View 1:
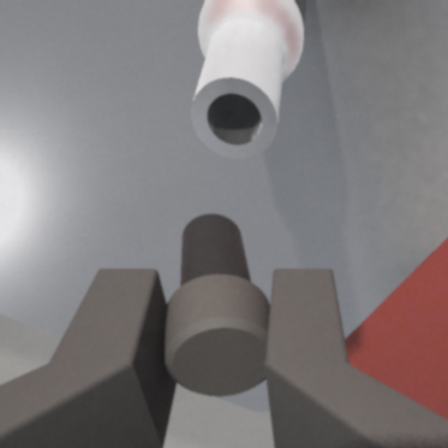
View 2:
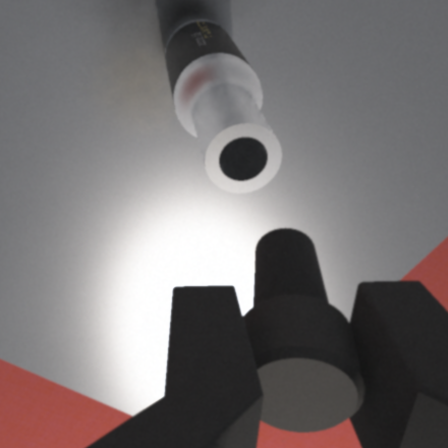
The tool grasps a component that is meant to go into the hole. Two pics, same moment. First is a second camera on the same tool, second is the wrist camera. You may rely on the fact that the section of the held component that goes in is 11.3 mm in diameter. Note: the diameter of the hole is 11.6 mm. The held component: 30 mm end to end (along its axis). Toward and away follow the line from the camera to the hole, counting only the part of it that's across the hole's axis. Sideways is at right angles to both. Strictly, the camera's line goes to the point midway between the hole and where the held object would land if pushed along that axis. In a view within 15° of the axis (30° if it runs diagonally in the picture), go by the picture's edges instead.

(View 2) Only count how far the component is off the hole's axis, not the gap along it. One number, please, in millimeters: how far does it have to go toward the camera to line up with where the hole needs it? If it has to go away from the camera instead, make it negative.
-1 mm
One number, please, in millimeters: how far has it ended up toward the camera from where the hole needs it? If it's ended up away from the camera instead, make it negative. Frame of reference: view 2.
+1 mm
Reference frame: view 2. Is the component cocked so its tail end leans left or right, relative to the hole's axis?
Left
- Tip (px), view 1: [212, 239]
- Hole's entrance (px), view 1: [234, 120]
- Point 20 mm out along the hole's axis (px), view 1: [224, 172]
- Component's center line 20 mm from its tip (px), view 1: [218, 316]
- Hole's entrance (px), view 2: [243, 159]
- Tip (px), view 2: [284, 252]
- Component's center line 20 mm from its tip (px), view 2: [293, 337]
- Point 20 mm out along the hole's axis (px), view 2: [260, 201]
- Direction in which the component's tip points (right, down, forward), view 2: [0.16, -0.51, 0.84]
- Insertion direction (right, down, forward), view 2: [-0.02, -0.48, 0.88]
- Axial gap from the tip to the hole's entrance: 39 mm
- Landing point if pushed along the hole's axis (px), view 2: [243, 156]
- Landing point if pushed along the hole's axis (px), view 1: [235, 124]
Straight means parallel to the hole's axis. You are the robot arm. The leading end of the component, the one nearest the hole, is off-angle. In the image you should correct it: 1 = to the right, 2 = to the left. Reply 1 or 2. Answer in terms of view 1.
1
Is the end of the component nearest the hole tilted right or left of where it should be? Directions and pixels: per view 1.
left
